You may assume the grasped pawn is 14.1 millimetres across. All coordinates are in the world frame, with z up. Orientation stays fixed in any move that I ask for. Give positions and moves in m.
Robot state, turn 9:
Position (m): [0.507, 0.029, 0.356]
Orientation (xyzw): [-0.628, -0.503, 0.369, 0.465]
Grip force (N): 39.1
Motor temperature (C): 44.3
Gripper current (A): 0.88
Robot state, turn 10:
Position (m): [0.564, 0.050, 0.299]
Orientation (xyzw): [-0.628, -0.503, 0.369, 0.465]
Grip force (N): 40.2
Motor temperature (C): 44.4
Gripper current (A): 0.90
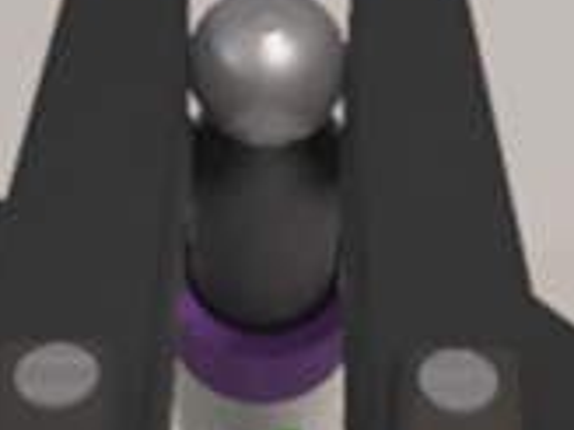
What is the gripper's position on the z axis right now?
0.299 m
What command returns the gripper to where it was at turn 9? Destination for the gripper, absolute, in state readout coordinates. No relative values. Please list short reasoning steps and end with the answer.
Now at [0.564, 0.050, 0.299]
Move by [-0.057, -0.021, 0.057]
x: 0.564 - 0.057 = 0.507
y: 0.050 - 0.021 = 0.029
z: 0.299 + 0.057 = 0.356
Final answer: [0.507, 0.029, 0.356]
